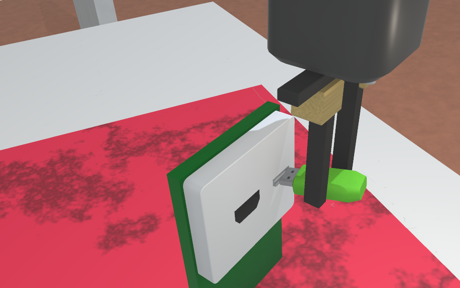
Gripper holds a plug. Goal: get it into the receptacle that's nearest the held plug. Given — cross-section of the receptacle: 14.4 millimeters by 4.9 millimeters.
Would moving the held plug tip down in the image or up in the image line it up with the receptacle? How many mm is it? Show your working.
Tip at [284, 177], receptacle at [281, 177]
Gap along the axis ≈ 1.8 mm
Pushed straight in, it lands at [281, 175]
Its miss has a component of 1.4 px up in the image
Scale that way ≈ 1.73 px/mm
Offset = 1.4 / 1.73 = 0.8 mm
Answer: down, 0.8 mm
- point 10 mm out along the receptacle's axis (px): [295, 183]
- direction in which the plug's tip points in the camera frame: [-0.87, -0.09, 0.48]
